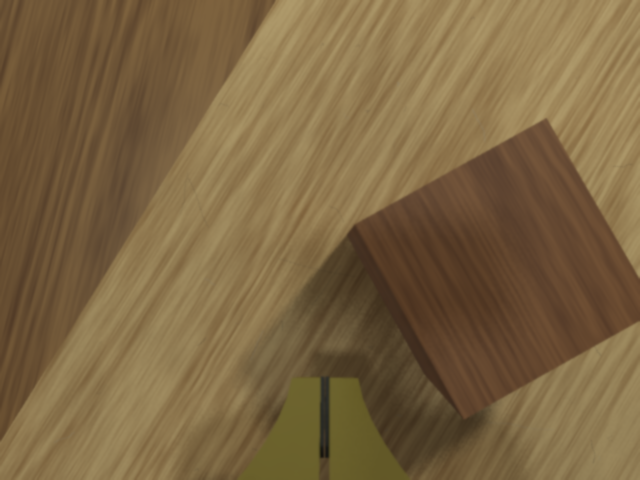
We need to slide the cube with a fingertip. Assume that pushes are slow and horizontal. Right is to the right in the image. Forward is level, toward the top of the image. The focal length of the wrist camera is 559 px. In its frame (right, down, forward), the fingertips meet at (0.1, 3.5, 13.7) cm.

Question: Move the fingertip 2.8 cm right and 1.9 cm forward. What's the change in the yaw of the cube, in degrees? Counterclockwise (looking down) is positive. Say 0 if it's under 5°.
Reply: 0

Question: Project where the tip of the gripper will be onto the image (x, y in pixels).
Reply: (439, 305)

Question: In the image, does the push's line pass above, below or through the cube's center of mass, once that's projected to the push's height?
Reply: Through it

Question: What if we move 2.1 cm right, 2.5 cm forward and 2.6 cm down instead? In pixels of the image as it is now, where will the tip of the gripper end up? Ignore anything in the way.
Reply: (397, 277)

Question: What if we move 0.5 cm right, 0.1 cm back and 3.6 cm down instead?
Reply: (342, 359)
